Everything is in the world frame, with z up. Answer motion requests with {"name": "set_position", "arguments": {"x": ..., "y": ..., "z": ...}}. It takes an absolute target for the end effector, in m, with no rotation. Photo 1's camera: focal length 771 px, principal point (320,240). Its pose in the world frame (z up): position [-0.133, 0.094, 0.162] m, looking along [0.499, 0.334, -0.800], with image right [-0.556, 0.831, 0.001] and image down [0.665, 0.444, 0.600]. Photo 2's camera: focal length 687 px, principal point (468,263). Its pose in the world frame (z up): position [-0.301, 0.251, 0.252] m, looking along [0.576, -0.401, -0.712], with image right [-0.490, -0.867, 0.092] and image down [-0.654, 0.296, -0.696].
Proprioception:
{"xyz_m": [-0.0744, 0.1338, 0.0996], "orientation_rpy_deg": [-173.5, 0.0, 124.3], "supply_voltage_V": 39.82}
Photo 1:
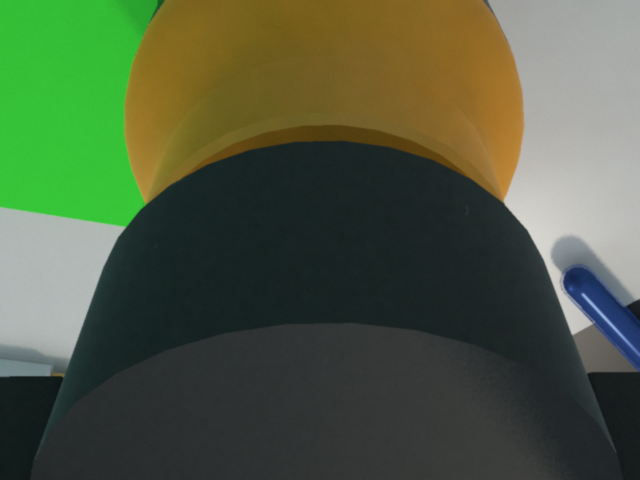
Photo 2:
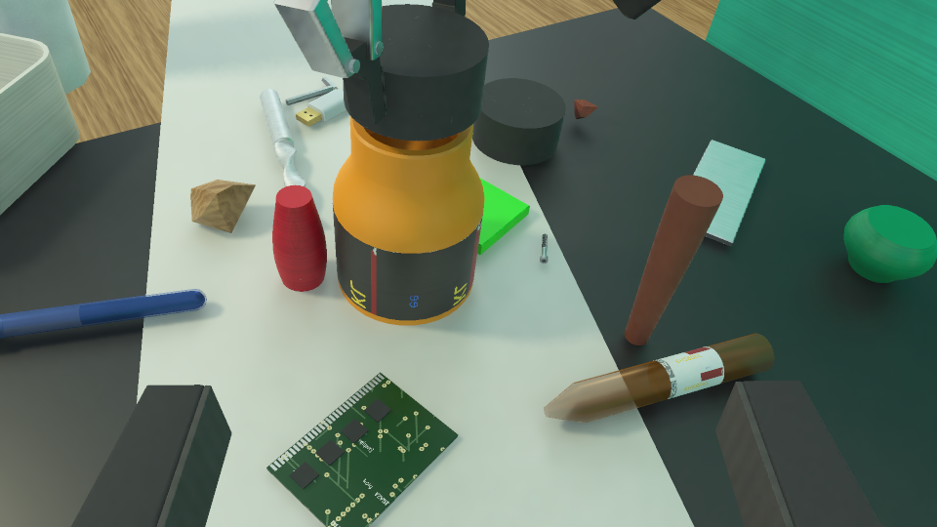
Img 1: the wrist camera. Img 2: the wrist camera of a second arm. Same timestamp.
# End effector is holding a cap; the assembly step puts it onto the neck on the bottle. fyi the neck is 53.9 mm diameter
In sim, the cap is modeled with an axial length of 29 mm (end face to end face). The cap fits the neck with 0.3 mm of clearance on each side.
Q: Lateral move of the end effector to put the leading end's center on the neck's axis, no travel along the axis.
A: {"name": "set_position", "arguments": {"x": -0.0745, "y": 0.1339, "z": 0.0996}}
